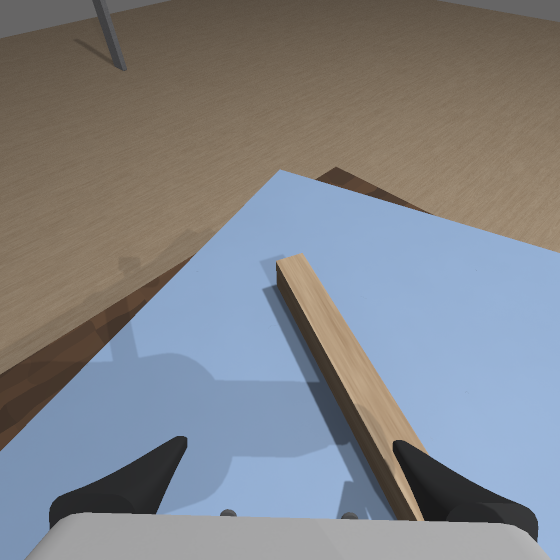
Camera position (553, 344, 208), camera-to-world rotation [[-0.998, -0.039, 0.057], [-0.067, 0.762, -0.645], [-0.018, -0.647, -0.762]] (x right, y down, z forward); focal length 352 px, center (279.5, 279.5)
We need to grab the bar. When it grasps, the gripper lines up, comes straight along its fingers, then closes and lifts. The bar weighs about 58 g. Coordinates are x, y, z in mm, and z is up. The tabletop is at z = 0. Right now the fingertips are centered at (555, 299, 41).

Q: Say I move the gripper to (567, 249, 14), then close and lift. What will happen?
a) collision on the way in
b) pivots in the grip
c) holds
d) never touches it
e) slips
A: a
